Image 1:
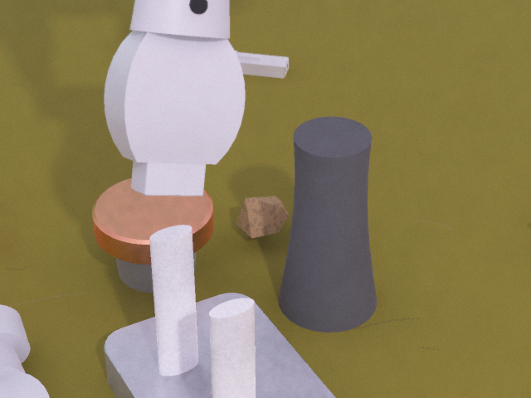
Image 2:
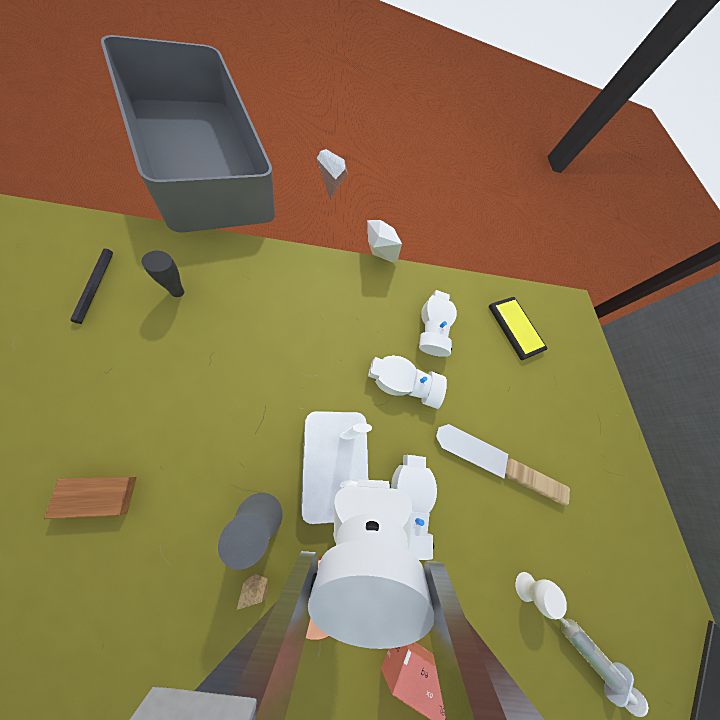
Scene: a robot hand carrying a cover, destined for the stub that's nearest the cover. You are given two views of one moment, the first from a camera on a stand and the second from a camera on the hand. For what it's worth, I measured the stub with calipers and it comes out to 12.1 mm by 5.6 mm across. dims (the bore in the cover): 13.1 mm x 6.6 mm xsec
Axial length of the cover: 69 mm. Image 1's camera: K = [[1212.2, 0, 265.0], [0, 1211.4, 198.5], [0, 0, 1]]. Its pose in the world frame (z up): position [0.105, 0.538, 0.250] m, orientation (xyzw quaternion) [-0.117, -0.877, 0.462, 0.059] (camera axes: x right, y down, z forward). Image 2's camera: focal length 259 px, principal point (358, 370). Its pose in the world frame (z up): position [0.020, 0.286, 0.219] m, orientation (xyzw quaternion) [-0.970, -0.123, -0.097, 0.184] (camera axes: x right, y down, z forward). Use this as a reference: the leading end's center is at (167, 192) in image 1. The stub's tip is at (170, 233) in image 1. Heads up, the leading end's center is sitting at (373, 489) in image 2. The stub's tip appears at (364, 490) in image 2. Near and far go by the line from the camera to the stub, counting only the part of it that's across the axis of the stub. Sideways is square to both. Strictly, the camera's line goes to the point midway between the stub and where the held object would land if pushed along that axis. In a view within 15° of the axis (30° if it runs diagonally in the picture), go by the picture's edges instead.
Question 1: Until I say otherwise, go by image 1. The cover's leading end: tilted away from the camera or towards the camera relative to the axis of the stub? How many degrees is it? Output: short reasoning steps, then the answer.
If it were straight, the cover would be seen about 56° from end-on
It's seen about 81° from end-on
Its tail end leans 81 - 56 = 25° away from the camera, so its leading end points towards the camera
So: 25 degrees towards

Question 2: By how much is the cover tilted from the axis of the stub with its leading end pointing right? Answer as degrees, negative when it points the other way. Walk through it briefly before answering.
Leading end at (167, 192)
30 mm back along its center line: (176, 75)
If it were straight, that would be at (160, 90)
The difference has a component of 17.4 px right
At about 4.06 px/mm, that's 17.4 / 4.06 = 4.3 mm
Its tail end leans asin(4.3 / 30) = 8° that way, so its leading end points left
So: -8
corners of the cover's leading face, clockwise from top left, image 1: (130, 188), (187, 189), (204, 196), (144, 195)
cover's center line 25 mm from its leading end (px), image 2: (372, 515)
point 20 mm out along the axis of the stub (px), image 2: (374, 493)
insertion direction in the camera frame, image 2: [-0.23, 0.33, 0.91]
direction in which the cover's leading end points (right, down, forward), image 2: [0.07, 0.00, 1.00]
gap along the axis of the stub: 14.1 mm
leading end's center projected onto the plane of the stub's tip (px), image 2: (366, 487)
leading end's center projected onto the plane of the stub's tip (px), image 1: (169, 237)

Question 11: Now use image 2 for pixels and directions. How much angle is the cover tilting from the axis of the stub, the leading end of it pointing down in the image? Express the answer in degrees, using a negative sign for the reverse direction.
-24

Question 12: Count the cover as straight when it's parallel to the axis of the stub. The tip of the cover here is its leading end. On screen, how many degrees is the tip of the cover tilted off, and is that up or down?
24°, up

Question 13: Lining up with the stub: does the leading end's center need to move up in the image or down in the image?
down
